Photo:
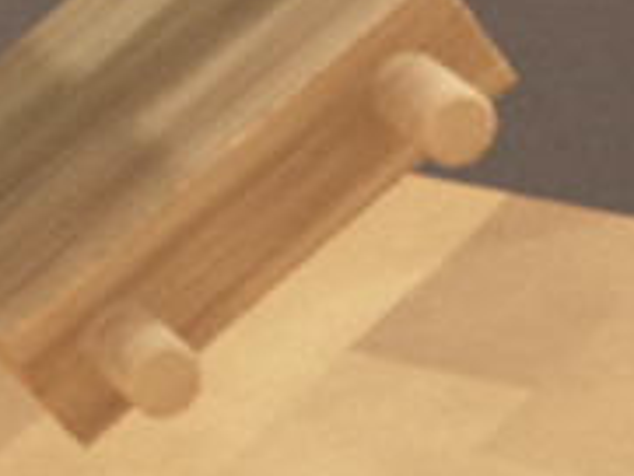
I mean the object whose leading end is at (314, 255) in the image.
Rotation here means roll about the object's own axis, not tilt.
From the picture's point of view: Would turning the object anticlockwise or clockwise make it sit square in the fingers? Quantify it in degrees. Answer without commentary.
Clockwise, 5 degrees

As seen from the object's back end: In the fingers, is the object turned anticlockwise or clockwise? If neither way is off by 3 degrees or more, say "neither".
Clockwise

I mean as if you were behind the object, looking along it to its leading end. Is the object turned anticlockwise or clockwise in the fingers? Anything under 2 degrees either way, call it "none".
Clockwise

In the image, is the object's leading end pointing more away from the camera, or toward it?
Toward
